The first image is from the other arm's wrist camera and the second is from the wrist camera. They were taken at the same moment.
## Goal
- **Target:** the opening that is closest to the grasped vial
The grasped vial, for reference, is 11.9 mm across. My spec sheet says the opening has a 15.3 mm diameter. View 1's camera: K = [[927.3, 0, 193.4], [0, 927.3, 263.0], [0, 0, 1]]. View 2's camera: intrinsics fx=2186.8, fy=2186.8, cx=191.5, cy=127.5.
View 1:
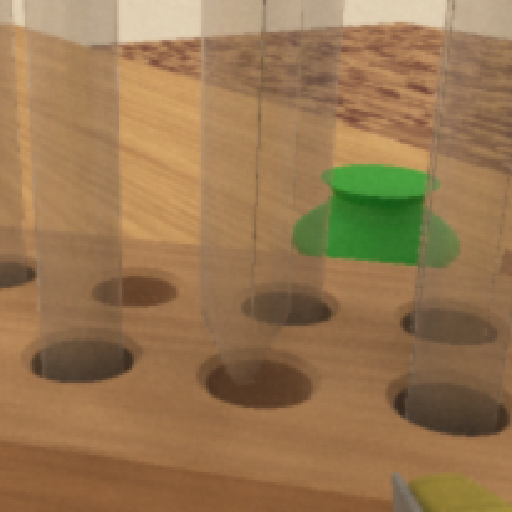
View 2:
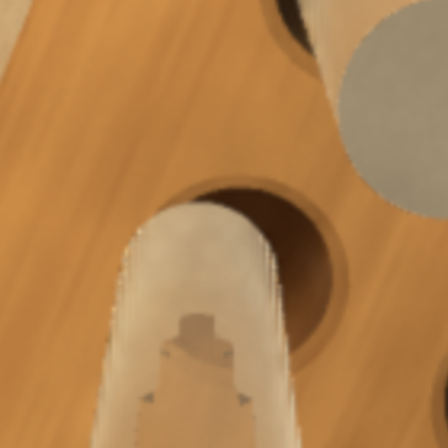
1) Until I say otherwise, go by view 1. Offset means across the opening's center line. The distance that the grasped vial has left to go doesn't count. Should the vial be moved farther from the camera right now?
Yes
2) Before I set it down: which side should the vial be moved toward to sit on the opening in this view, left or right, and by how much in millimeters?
Right, 2 millimeters
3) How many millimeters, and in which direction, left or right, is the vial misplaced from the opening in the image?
2 mm, left
